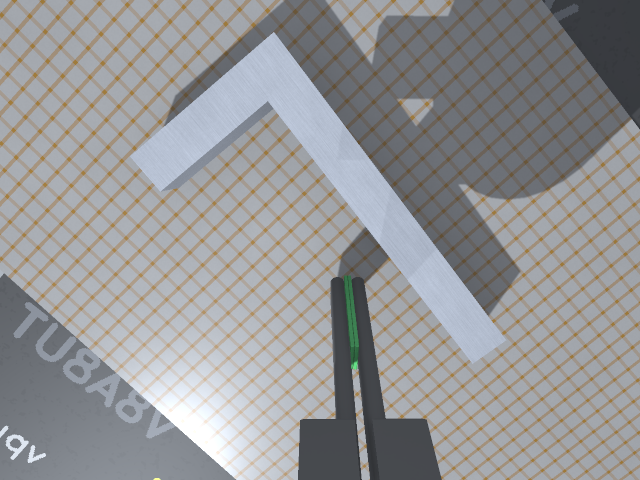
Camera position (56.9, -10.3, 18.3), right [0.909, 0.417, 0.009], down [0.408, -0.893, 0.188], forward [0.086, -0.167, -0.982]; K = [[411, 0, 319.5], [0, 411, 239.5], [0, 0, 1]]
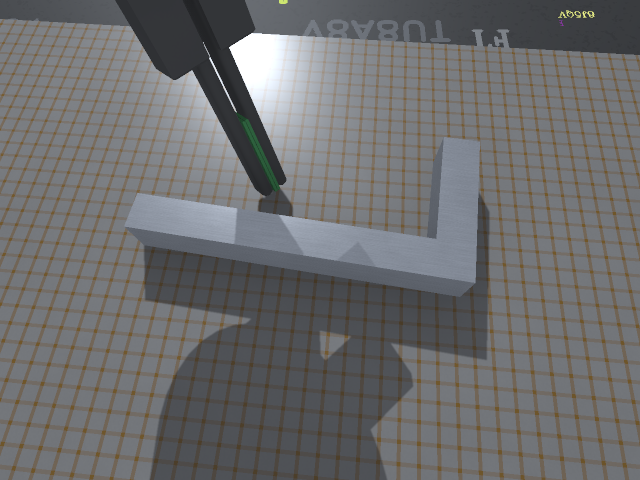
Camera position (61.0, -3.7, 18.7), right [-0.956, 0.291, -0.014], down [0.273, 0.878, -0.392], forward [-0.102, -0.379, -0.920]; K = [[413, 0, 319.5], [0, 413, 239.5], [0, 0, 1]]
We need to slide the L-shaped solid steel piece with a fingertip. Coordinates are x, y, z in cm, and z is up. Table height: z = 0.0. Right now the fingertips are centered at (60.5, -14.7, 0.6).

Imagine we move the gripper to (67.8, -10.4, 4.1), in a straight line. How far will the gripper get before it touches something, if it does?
About 2.1 cm

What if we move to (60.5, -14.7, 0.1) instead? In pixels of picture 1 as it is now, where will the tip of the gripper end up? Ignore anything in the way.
(346, 282)

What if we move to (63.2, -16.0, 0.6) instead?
(388, 335)
